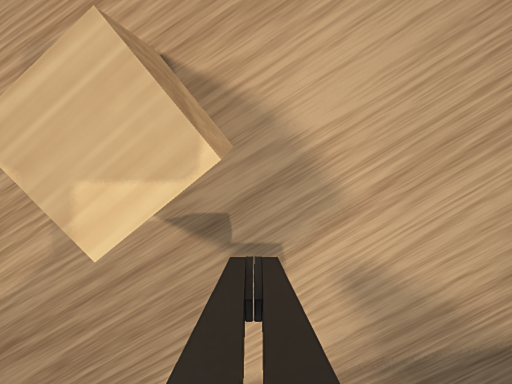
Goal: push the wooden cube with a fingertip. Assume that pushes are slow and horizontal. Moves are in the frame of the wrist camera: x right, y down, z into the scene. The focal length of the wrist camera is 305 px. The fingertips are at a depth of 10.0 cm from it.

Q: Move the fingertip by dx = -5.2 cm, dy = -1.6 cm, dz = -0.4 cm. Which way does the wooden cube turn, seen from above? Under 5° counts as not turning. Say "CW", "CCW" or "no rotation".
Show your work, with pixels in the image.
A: The push goes from (253, 266) to (88, 218).
In the image, it goes mostly left.
The center of mass is at (130, 140). Projected to the push's height, it's at (104, 144).
The push's line passes below the center of mass.
Pushing left, below the center of mass, turns it clockwise.
Answer: CW

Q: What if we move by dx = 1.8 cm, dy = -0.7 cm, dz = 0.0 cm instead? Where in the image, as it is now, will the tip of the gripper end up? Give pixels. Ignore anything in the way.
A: (307, 244)

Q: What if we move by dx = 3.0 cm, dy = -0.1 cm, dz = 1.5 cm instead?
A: (332, 254)

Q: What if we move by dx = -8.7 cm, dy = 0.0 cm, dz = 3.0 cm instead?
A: (50, 249)

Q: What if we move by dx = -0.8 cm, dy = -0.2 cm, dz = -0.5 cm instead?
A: (226, 265)

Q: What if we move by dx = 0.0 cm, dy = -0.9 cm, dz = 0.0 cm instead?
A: (253, 239)
